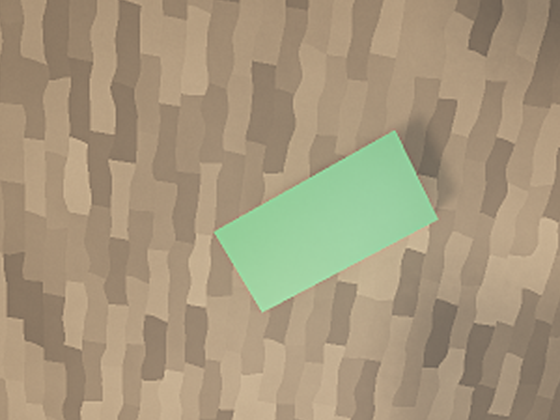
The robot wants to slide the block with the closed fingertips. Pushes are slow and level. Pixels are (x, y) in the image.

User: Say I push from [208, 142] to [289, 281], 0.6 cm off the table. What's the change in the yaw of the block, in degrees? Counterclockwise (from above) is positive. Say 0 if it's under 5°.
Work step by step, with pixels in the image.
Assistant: In the image, it goes mostly down.
The center of mass is at [332, 223]. Projected to the push's height, it's at [336, 222].
The push's line passes left of the center of mass.
Pushing down, left of the center of mass, turns it counterclockwise.
Answer: 56
